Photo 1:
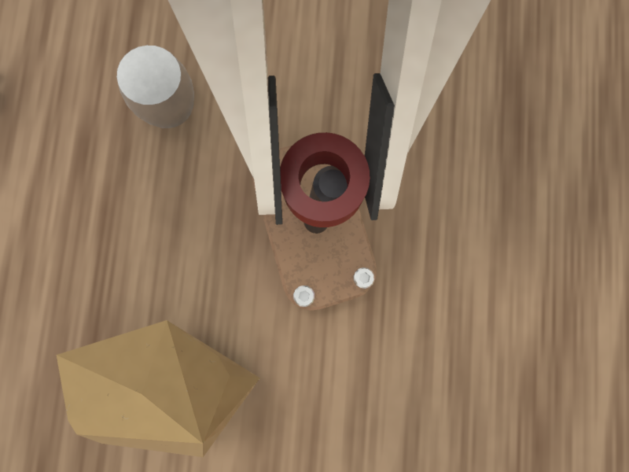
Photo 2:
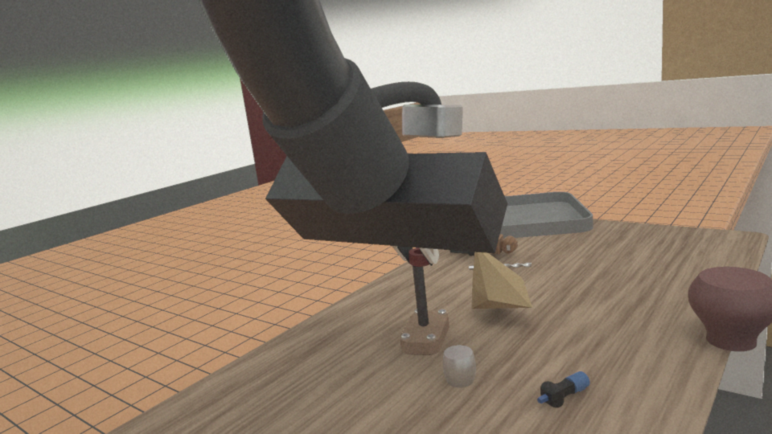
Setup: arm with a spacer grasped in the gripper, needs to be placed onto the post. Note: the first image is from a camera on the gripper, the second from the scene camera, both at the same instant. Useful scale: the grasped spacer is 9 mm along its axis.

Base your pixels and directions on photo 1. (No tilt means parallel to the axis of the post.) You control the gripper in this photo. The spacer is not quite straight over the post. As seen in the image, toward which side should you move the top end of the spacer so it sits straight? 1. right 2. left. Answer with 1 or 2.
1
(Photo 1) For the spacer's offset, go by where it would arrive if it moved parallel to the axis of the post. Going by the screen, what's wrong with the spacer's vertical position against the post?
It's low
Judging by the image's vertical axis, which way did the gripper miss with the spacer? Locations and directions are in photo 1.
Down
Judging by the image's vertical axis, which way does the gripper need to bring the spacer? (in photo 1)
Up
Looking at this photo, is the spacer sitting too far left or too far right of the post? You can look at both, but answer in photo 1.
It's sitting too far left.
